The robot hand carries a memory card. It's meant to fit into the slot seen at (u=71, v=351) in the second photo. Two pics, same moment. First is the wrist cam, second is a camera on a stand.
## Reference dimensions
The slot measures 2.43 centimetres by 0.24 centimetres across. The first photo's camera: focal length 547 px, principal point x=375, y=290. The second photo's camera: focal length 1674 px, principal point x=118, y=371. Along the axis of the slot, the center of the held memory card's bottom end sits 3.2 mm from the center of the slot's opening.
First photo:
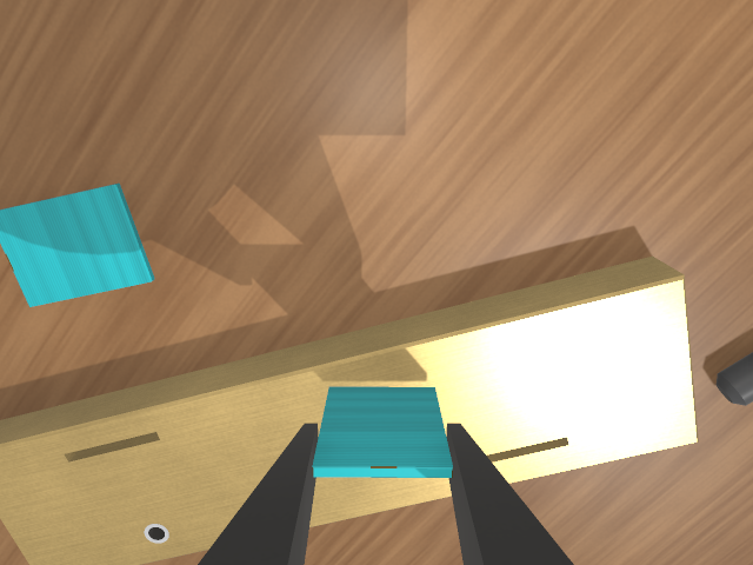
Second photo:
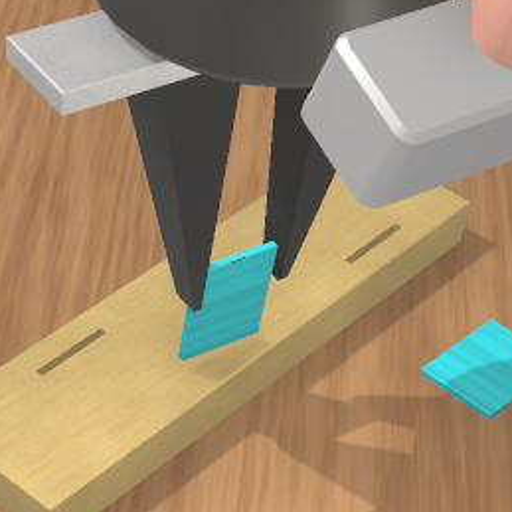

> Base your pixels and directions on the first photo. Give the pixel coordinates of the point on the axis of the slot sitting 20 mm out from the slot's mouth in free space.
x=541, y=511
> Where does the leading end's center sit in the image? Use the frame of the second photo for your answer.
x=218, y=344
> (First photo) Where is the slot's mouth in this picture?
x=518, y=452
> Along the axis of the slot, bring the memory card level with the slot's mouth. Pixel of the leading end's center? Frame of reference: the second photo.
x=217, y=353
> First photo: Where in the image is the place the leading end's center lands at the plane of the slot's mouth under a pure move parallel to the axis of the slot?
x=381, y=383
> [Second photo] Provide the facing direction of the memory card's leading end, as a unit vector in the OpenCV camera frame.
[-0.10, 0.67, 0.73]
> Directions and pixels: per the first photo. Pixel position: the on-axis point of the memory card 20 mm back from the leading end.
x=382, y=436
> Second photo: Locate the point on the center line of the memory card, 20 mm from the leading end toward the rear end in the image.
x=229, y=290
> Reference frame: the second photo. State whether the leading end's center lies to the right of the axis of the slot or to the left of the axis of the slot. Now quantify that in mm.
Right, 38 mm
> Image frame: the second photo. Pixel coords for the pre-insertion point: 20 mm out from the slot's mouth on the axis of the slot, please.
x=74, y=293
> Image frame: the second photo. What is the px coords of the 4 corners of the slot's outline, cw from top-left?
x=35, y=371, x=100, y=327, x=107, y=332, x=42, y=375
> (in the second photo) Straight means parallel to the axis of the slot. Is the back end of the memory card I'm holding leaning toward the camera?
Yes.
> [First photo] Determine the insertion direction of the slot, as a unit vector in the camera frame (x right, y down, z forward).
[0.00, -0.34, 0.94]
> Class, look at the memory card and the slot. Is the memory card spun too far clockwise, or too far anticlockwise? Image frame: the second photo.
clockwise
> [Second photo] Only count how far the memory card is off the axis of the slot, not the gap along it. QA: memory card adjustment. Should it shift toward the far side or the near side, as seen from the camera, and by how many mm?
Near side, 4 mm
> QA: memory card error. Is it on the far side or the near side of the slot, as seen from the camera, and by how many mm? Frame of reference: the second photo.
Far side, 4 mm
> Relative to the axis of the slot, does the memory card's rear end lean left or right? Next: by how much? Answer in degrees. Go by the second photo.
Right, 3.1°
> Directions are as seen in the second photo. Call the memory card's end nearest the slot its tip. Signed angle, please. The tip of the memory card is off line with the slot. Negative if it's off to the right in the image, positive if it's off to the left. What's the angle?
3.1°
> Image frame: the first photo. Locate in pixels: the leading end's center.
x=382, y=390
